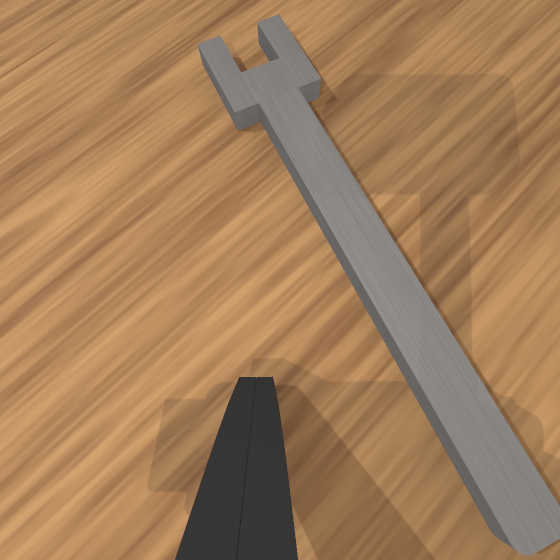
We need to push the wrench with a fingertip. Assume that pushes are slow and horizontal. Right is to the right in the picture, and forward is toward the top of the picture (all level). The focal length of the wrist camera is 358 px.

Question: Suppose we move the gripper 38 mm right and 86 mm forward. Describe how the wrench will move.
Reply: It slides along with almost no turn.
